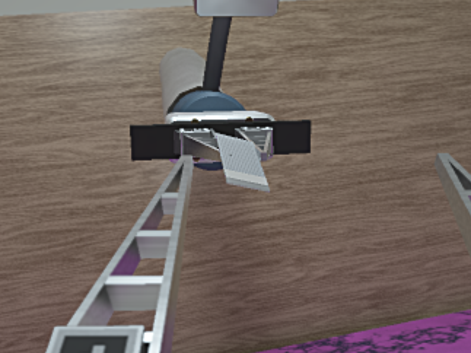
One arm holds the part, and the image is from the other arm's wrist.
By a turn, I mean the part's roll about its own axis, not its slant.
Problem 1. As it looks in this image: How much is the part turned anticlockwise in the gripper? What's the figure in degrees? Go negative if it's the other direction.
-18
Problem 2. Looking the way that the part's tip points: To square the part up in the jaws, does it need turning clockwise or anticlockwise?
Clockwise
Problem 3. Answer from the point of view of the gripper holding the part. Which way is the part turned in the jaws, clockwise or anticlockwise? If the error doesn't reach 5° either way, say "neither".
Anticlockwise
